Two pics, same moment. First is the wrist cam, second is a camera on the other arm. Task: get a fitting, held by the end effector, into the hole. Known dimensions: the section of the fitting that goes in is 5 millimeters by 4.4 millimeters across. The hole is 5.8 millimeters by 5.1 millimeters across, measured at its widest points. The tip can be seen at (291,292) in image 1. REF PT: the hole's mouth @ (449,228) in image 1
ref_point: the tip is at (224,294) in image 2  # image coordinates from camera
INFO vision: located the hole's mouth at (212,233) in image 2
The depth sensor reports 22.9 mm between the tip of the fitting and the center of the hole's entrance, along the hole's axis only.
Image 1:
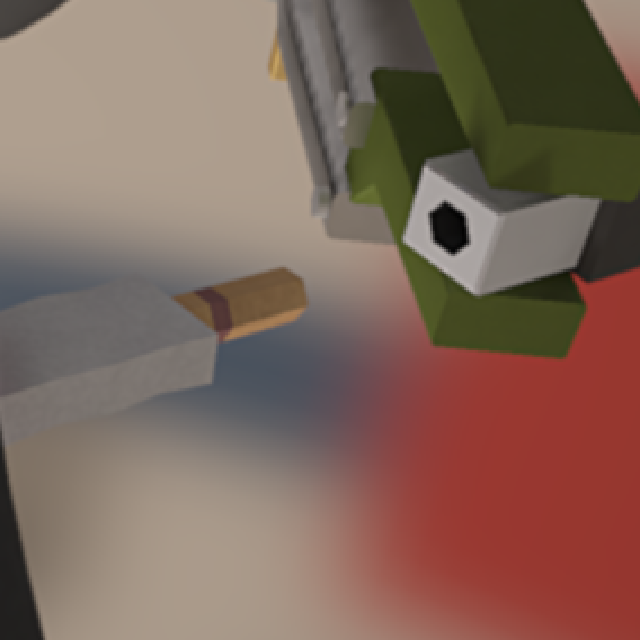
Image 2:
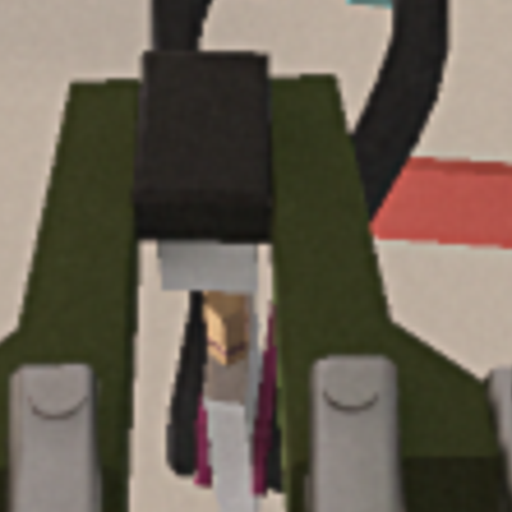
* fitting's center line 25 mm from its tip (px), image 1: (59,358)
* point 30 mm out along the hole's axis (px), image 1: (206,294)
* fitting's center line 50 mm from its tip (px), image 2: (242,457)
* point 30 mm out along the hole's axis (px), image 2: (223,353)
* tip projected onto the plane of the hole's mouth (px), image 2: (217,199)
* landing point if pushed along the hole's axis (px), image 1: (473,241)

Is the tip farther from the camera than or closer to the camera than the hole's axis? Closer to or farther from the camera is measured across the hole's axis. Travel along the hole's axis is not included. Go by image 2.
farther

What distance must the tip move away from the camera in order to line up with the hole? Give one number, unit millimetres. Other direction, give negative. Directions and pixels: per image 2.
-3.1

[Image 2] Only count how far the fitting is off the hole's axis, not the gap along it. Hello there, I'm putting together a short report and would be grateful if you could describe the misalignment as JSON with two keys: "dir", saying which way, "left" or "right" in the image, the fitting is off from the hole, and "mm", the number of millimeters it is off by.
{"dir": "right", "mm": 0.8}

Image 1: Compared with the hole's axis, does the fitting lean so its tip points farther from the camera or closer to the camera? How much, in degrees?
farther, 1 degree

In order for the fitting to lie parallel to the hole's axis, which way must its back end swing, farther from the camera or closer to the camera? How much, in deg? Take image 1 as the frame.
farther, 1 degree
